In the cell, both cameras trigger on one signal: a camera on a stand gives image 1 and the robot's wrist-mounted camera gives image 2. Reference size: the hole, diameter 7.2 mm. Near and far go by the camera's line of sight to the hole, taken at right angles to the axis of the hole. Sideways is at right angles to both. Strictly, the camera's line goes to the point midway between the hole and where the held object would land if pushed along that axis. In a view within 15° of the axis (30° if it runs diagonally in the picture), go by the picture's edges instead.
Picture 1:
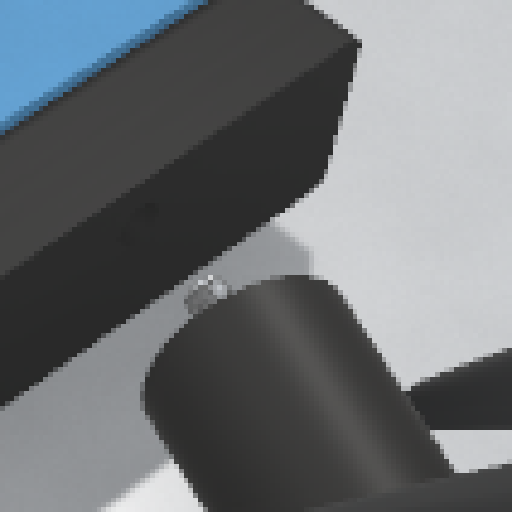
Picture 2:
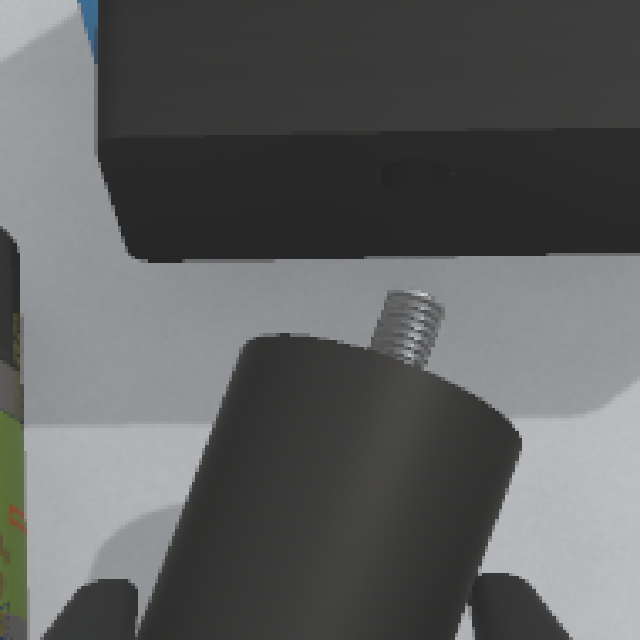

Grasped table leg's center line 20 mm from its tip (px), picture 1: (280, 413)
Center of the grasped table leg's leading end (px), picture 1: (204, 292)

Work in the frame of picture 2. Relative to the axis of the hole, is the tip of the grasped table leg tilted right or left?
Right

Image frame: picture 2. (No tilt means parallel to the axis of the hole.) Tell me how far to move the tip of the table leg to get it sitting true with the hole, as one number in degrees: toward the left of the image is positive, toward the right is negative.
20°
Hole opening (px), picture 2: (414, 175)
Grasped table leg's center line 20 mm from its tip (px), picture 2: (347, 494)
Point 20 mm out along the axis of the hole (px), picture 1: (257, 320)
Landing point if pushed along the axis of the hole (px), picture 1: (135, 237)
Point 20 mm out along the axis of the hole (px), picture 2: (420, 377)
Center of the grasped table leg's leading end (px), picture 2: (417, 300)
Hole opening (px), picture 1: (138, 225)
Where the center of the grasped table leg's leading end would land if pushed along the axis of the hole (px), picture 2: (413, 185)
